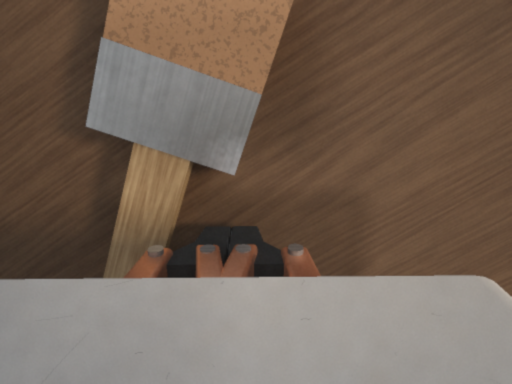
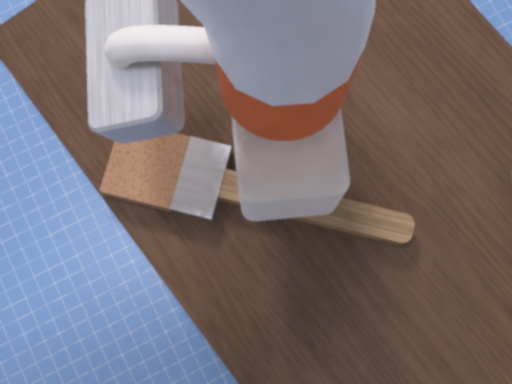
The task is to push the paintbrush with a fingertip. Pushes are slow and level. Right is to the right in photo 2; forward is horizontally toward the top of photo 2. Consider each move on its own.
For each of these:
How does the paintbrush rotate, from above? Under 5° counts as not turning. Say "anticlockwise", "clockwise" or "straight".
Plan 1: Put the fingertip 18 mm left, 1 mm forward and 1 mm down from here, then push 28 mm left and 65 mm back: clockwise
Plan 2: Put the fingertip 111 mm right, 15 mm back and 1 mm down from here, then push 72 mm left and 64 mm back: clockwise
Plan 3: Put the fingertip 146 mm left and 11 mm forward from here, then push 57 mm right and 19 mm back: straight
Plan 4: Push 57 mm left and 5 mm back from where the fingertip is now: anticlockwise
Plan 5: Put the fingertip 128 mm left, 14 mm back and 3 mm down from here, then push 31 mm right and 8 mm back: straight
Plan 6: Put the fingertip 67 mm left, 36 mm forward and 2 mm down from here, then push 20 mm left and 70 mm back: anticlockwise
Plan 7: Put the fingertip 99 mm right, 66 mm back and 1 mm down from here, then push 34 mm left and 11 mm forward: straight
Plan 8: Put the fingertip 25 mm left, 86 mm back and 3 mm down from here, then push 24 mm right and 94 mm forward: anticlockwise
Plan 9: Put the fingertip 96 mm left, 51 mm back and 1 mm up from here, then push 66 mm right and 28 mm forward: clockwise
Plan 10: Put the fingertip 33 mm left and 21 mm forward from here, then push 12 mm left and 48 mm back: anticlockwise
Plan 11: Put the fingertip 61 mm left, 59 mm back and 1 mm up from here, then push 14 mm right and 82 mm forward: clockwise
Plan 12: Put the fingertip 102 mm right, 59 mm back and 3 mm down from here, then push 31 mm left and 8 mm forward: straight
